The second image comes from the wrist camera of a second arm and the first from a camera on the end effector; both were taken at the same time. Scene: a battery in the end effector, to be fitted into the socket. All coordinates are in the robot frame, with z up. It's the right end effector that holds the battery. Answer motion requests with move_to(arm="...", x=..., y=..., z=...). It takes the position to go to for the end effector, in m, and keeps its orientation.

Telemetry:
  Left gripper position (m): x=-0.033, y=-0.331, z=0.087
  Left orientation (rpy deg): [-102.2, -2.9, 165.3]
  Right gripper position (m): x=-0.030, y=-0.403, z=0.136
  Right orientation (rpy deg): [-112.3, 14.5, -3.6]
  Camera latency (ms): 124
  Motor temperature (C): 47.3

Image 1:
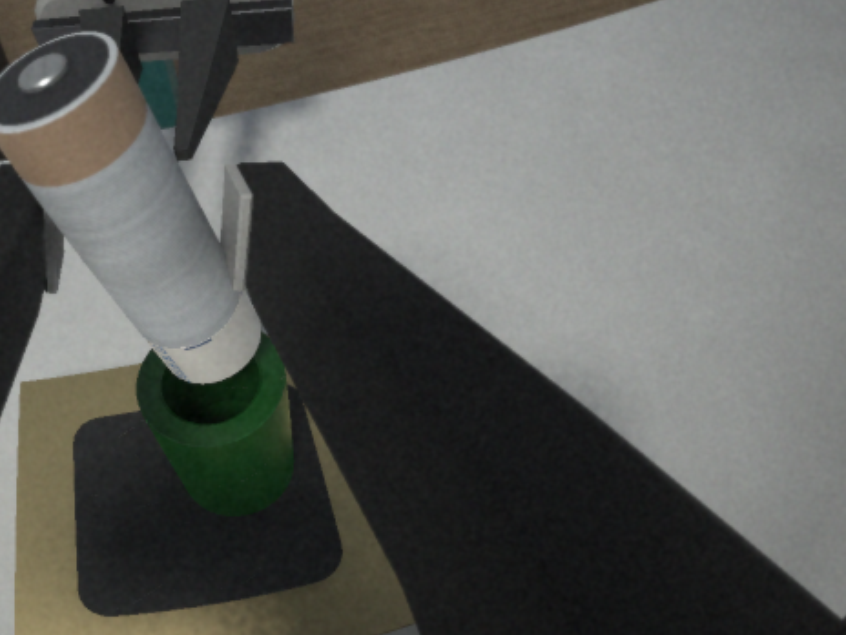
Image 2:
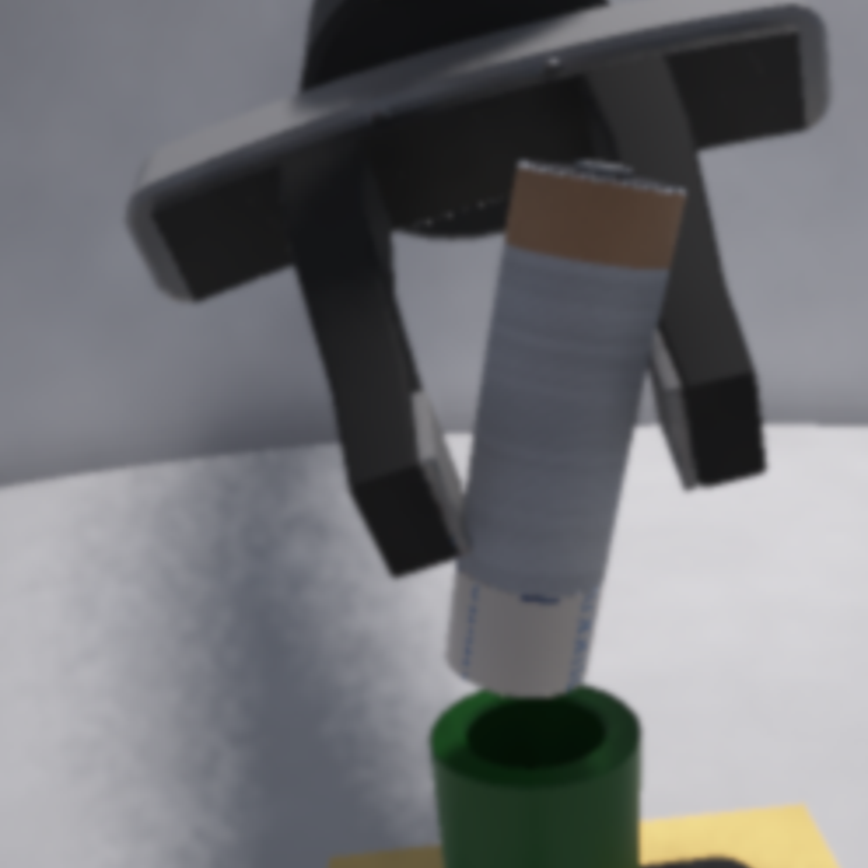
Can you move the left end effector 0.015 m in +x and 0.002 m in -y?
move_to(arm="left", x=-0.018, y=-0.333, z=0.087)

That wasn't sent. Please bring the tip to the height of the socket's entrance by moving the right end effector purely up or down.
move_to(arm="right", x=-0.030, y=-0.403, z=0.123)
